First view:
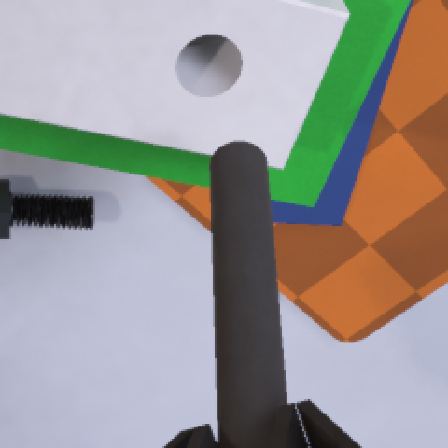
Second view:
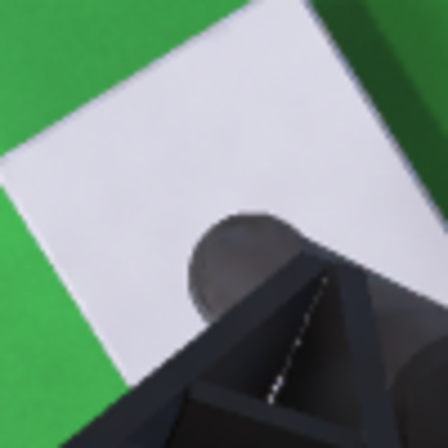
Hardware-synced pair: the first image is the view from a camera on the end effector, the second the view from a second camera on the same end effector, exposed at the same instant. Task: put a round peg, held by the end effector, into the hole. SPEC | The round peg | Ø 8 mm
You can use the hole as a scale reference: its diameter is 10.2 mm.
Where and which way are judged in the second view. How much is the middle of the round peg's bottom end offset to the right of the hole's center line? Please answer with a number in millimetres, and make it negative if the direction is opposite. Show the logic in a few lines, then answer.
Tip at (259, 279), hole at (252, 277)
Gap along the axis ≈ 23.3 mm
Pushed straight in, it lands at (256, 265)
Its miss has a component of 4.2 px to the right
Scale that way ≈ 12.79 px/mm
Offset = 4.2 / 12.79 = 0.3 mm
So: 0.3

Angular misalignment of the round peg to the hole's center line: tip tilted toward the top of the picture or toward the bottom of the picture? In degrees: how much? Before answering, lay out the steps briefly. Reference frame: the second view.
Tip at (259, 279)
50 mm back along its center line: (409, 379)
If it were straight, that would be at (268, 325)
The difference has a component of 55.2 px toward the bottom of the picture
At about 20.52 px/mm, that's 55.2 / 20.52 = 2.7 mm
Its tail end leans asin(2.7 / 50) = 3° that way, so its tip points toward the top of the picture
So: Up, 3°

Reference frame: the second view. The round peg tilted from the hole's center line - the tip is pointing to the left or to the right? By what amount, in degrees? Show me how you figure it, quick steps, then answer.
Tip at (259, 279)
50 mm back along its center line: (409, 379)
If it were straight, that would be at (268, 325)
The difference has a component of 140.9 px to the right
At about 20.55 px/mm, that's 140.9 / 20.55 = 6.9 mm
Its tail end leans asin(6.9 / 50) = 8° that way, so its tip points to the left
So: Left, 8°
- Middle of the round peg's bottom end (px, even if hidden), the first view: (238, 161)
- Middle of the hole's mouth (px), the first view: (209, 66)
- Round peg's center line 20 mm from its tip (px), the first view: (244, 261)
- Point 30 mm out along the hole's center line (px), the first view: (244, 185)
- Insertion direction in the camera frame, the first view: [-0.17, -0.76, 0.63]
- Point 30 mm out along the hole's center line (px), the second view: (255, 297)
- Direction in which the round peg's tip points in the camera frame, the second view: [-0.17, -0.09, 0.98]
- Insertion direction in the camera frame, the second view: [-0.04, -0.04, 1.00]
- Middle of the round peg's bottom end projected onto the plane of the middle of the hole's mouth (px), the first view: (211, 71)

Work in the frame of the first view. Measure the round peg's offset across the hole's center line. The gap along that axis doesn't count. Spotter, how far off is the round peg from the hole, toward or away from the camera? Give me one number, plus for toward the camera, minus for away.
-1.0 mm
